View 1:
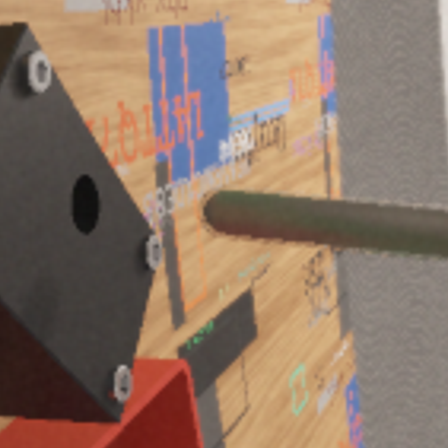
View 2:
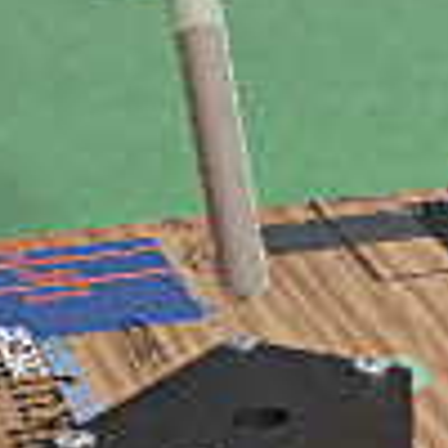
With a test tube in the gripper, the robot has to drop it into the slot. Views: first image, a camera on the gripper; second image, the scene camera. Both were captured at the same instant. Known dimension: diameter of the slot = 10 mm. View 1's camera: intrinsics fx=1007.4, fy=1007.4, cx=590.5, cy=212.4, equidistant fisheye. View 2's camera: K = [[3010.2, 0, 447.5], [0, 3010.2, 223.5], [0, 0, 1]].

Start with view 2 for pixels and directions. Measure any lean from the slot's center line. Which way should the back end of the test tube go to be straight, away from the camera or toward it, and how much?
Away from the camera, 4 degrees.
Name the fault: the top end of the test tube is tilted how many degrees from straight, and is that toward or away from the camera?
4 degrees toward the camera
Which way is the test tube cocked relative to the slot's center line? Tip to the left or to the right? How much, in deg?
6° right
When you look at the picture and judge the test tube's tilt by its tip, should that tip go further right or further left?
The tip should go further left.
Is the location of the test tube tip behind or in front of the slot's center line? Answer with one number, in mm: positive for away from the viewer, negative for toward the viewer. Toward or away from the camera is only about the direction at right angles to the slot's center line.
-0.6
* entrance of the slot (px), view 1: (85, 204)
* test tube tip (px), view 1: (200, 209)
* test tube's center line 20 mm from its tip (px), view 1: (319, 221)
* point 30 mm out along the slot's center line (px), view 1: (248, 200)
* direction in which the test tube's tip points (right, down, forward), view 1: [-0.99, -0.09, -0.06]
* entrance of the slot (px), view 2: (259, 417)
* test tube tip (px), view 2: (246, 301)
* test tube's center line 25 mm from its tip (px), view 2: (222, 164)
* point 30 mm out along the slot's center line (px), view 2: (251, 250)
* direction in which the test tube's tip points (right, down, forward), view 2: [0.13, 0.91, 0.39]
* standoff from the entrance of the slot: 21.3 mm
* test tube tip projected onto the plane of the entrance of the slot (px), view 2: (252, 419)
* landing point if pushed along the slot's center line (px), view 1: (87, 212)
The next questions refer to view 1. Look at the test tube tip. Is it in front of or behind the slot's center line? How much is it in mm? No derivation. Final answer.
0.5 mm behind
